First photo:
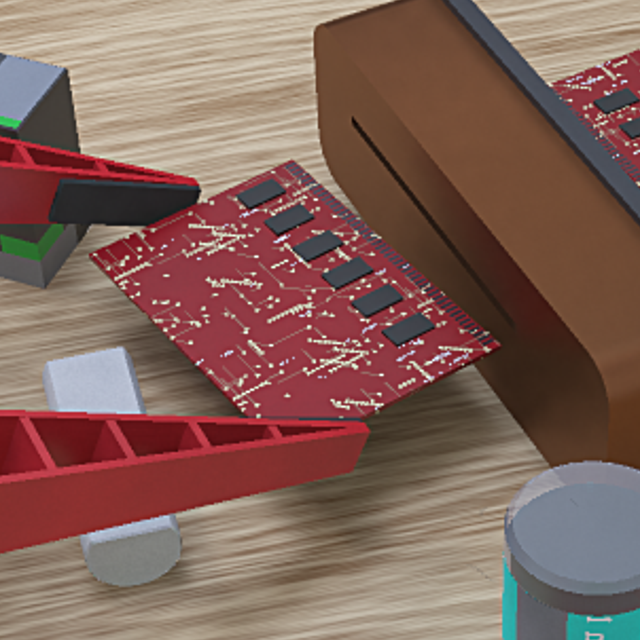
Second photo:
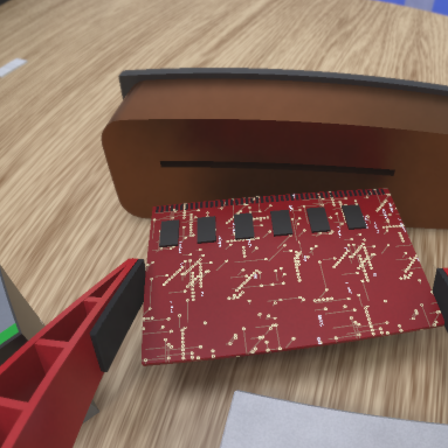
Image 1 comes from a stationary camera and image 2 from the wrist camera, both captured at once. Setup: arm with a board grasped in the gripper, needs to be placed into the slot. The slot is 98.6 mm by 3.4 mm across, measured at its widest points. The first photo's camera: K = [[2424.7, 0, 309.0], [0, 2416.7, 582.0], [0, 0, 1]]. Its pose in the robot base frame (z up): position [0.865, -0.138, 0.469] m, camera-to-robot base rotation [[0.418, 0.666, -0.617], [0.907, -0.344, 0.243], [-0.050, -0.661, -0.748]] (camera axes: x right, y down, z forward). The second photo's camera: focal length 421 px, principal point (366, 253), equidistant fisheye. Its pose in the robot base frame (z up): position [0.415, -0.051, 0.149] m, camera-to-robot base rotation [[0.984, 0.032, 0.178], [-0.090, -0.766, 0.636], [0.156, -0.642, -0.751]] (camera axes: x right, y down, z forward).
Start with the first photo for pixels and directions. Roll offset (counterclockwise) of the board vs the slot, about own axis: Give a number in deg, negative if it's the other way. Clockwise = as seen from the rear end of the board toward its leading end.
0
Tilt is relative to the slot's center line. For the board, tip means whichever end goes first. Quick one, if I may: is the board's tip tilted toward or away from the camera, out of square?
Away
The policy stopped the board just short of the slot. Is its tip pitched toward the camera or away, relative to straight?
Its tip is pitched away from the camera.
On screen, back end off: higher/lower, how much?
Lower, 6°
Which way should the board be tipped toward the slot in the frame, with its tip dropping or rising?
dropping
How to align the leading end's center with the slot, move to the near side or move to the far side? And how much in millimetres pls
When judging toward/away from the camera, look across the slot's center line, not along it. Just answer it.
5.1 mm to the near side
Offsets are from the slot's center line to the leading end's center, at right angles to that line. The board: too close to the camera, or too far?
Too far
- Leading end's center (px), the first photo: (392, 250)
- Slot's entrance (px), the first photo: (430, 219)
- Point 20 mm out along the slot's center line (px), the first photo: (363, 242)
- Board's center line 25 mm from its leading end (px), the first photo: (317, 287)
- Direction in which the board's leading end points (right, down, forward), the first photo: [0.82, -0.45, 0.35]
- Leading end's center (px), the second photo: (272, 196)
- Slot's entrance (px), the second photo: (276, 166)
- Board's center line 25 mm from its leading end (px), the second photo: (280, 243)
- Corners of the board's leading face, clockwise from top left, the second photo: (159, 205), (381, 188), (381, 191), (159, 208)
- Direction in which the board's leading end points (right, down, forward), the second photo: [-0.25, -0.76, 0.60]
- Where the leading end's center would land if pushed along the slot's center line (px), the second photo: (274, 178)
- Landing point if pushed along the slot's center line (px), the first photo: (429, 237)
